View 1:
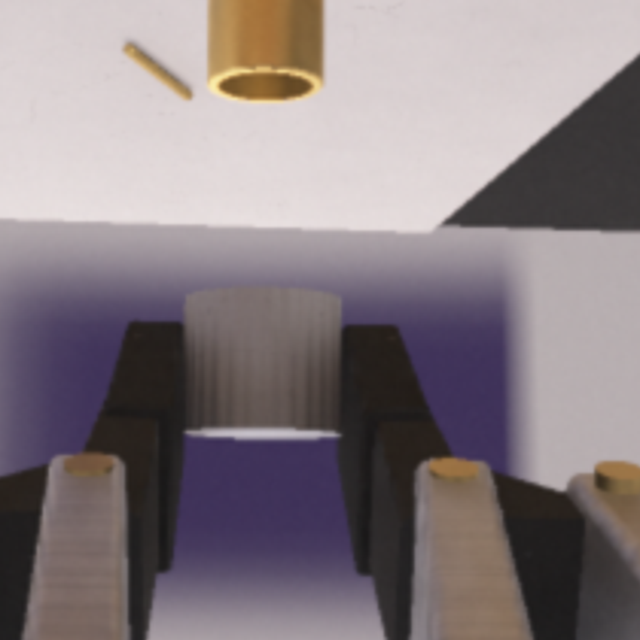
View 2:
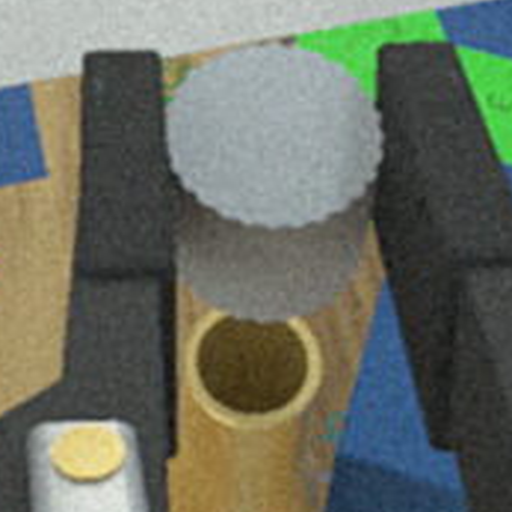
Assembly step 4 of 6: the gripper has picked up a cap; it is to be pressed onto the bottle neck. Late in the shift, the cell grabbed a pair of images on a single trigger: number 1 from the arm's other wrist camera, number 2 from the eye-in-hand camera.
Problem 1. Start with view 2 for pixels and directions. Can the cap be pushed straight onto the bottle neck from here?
Yes. It's lined up and straight, so push it straight on.
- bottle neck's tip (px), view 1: (265, 86)
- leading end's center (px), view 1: (263, 299)
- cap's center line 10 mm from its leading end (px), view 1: (262, 376)
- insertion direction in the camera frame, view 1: [0.01, -0.99, 0.16]
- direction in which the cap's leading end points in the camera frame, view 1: [0.01, -0.99, 0.16]
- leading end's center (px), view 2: (263, 230)
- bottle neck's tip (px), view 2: (252, 361)
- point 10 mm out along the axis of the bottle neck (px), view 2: (255, 318)
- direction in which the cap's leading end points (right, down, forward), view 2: [0.01, 0.66, 0.75]
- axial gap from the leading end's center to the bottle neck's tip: 29 mm
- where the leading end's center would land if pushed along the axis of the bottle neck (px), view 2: (252, 362)
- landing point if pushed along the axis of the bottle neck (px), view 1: (265, 86)
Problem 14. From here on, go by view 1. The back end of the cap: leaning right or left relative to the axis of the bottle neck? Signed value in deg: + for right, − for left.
-0.2
